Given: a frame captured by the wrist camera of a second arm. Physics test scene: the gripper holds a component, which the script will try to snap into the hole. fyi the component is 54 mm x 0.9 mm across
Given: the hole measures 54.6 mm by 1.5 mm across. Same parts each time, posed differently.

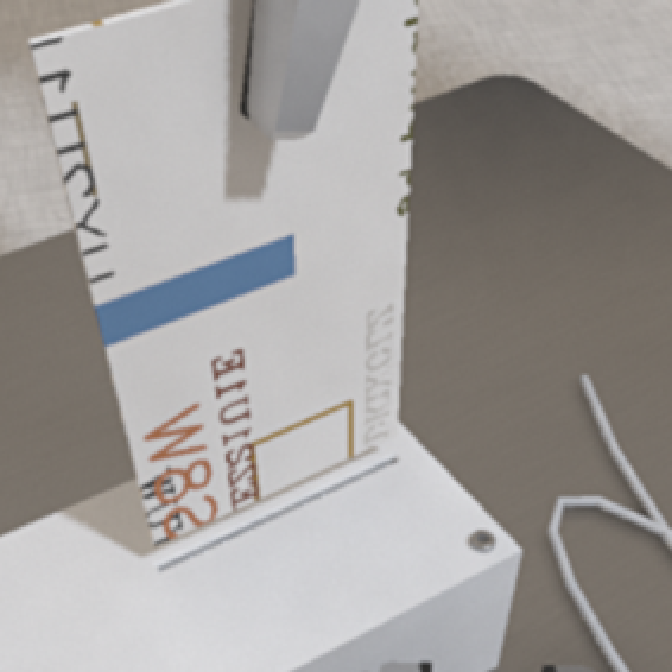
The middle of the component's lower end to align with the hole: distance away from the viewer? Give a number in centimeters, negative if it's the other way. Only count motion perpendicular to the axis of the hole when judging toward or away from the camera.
0.00
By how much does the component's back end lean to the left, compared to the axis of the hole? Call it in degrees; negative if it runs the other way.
0

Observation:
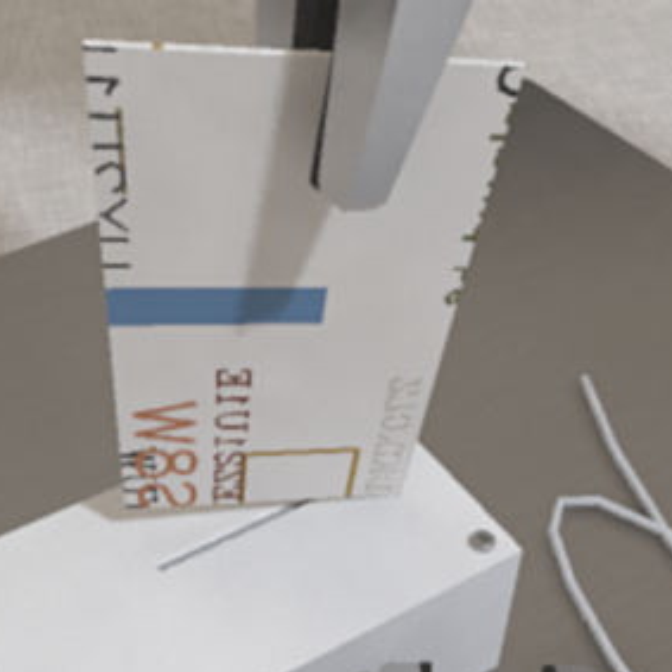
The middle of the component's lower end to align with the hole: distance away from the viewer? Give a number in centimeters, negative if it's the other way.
0.03
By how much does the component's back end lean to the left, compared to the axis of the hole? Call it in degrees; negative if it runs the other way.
-7

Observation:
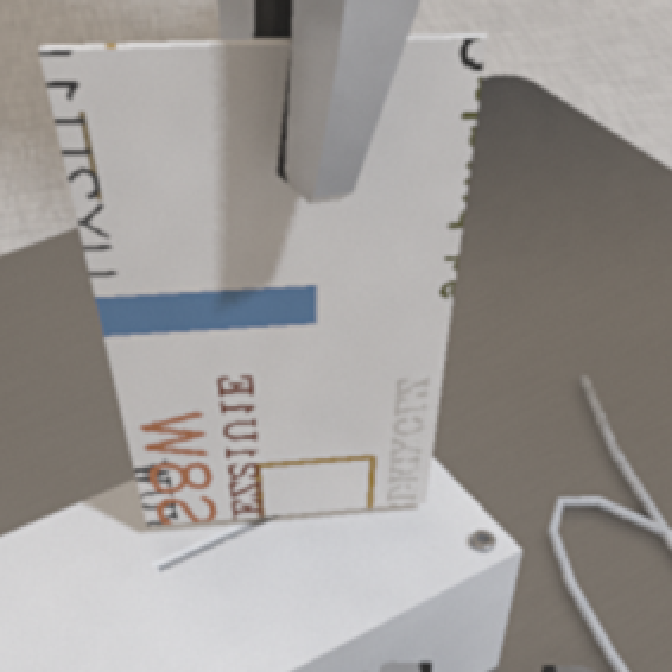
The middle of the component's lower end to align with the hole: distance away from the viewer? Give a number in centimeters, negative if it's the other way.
0.38
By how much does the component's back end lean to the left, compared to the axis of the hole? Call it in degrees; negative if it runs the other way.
-1

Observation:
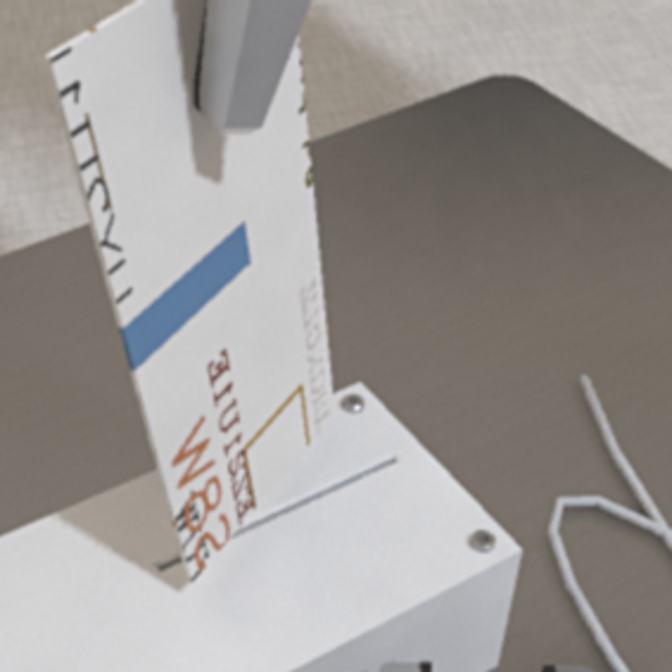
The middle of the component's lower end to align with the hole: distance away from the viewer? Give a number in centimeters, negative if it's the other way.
-0.13
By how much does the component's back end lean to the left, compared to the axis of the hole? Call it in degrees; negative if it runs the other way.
3

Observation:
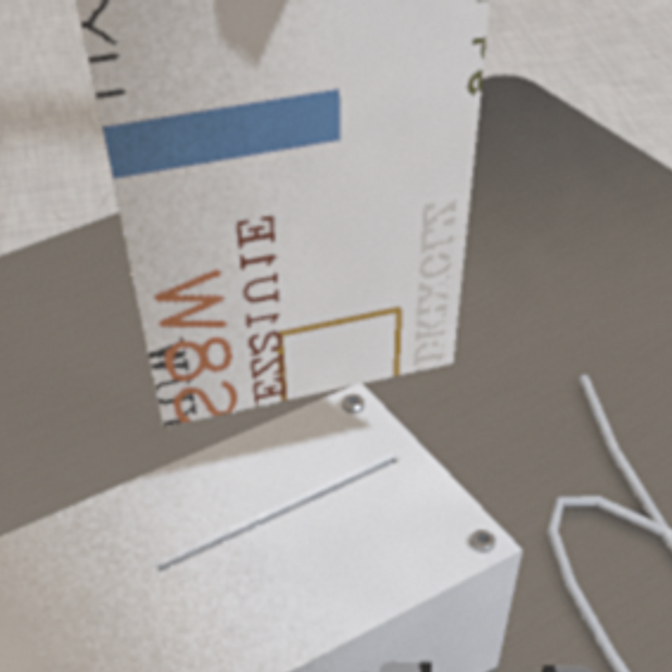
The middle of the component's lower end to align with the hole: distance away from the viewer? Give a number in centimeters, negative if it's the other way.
-0.36
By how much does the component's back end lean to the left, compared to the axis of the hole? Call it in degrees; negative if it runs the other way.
0

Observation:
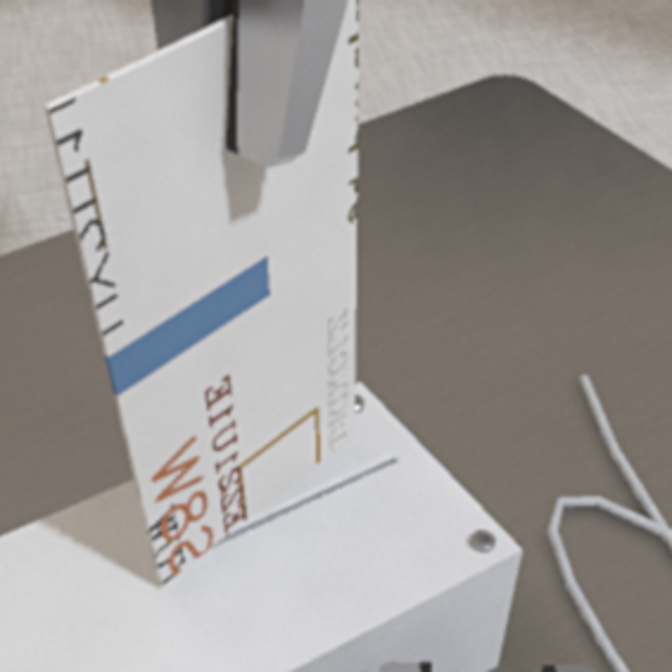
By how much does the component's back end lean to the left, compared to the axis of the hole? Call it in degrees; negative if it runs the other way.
0

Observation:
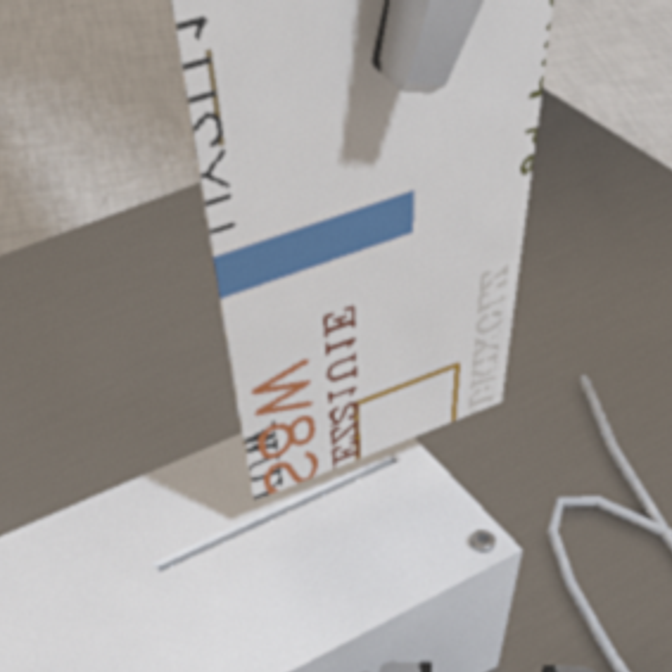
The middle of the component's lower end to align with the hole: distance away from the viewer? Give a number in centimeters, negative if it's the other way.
-0.55
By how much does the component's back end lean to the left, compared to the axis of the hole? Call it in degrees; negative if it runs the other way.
2

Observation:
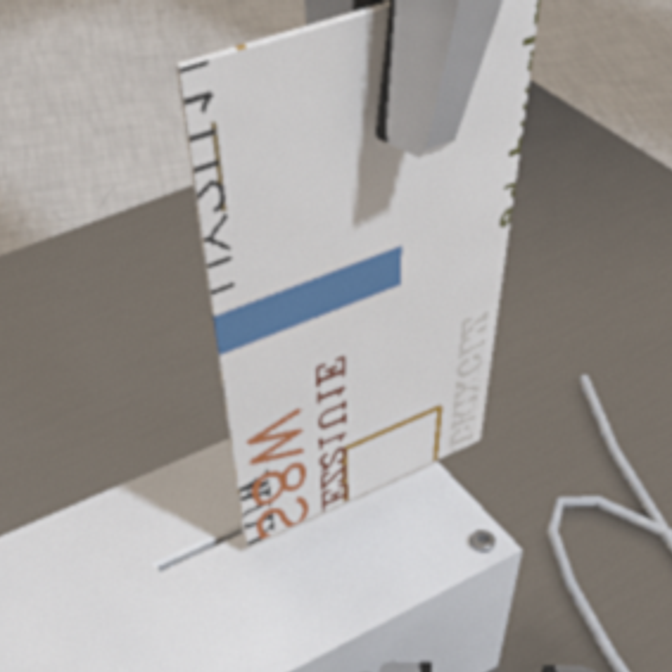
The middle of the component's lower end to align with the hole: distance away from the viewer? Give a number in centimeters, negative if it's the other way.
-0.18
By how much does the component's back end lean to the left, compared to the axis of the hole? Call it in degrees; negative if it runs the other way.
0
